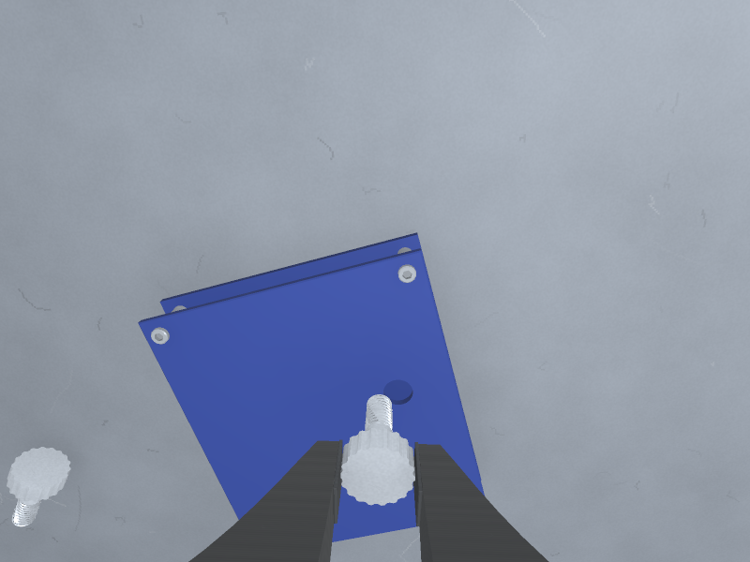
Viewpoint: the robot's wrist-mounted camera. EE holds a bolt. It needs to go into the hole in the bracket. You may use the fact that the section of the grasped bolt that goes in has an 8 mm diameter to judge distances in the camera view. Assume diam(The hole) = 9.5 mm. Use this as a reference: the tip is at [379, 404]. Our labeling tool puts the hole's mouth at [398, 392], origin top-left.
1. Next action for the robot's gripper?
Shift the bolt 5.9 mm right. Then push it straight in.

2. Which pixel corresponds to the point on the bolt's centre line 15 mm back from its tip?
[378, 437]

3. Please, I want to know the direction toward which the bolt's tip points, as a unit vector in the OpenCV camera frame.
[0.03, -0.37, 0.93]

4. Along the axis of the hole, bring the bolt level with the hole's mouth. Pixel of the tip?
[379, 392]

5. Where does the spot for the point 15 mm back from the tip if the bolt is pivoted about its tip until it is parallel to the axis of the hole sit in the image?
[378, 437]
